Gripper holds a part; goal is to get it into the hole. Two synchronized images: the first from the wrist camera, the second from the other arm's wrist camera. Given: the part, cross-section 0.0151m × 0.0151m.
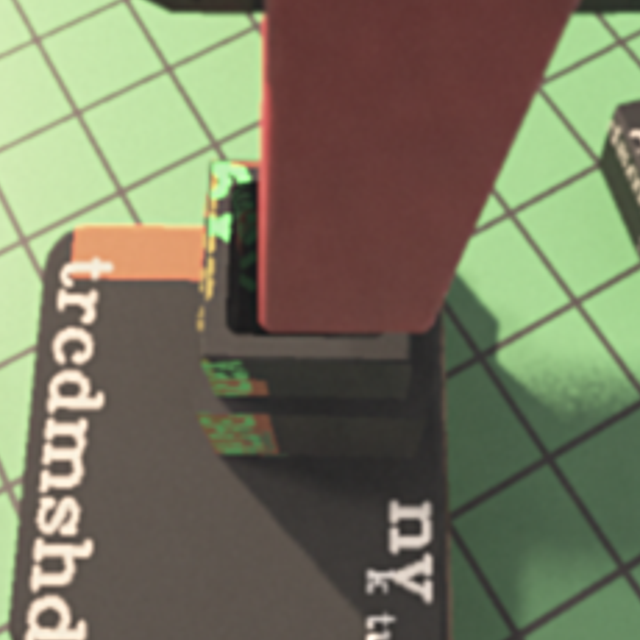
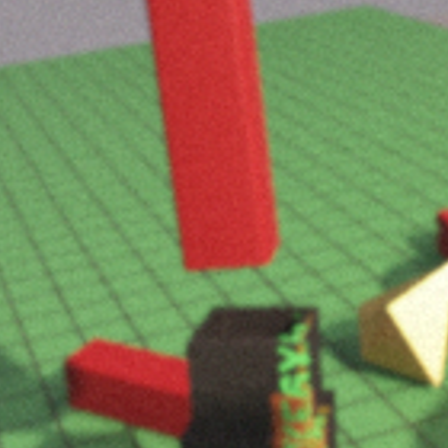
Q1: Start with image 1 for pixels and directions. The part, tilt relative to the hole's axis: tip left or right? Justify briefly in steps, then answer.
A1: Tip at (344, 249)
30 mm back along its center line: (369, 122)
If it were straight, that would be at (343, 127)
The difference has a component of 26.5 px right
At about 14.29 px/mm, that's 26.5 / 14.29 = 1.9 mm
Its rear end leans asin(1.9 / 30) = 4° that way, so its tip points left
So: left
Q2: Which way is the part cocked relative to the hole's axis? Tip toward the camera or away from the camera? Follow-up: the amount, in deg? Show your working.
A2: Tip at (344, 249)
30 mm back along its center line: (369, 122)
If it were straight, that would be at (343, 127)
The difference has a component of 4.1 px away from the camera
At about 13.34 px/mm, that's 4.1 / 13.34 = 0.3 mm
Its rear end leans asin(0.3 / 30) = 1° that way, so its tip points toward the camera
So: toward, 1°
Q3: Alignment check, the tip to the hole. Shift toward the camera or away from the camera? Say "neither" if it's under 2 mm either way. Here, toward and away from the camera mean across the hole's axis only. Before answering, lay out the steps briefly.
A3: Image 1: tip at (344, 249), hole at (307, 257)
Image 2: tip at (233, 257), hole at (254, 322)
Let g be the gap along the axis, d the offset away from image 1's camera, and s the offset to the right in image 1
s ≈ 3.5 mm
In image 1 it looks 0.4 mm out along the axis: 0.28 g + 0.96 d - 0.04 s = 0.4
In image 2 it looks 11.5 mm out along the axis: 0.95 g - 0.31 d + 0.05 s = 11.5
Solving: g = 11.1 mm, d = -2.7 mm
So: away
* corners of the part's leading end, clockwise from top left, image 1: (264, 174), (420, 174), (429, 329), (264, 329)
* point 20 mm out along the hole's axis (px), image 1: (301, 190)
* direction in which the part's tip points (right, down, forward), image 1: [0.00, 0.46, 0.89]
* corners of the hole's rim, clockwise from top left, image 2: (221, 308), (304, 309), (291, 337), (201, 336)
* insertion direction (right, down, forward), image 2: [0.06, 0.97, 0.22]
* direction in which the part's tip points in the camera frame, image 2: [0.13, 0.97, 0.22]
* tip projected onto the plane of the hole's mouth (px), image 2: (237, 318)
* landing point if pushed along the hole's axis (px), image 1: (344, 282)
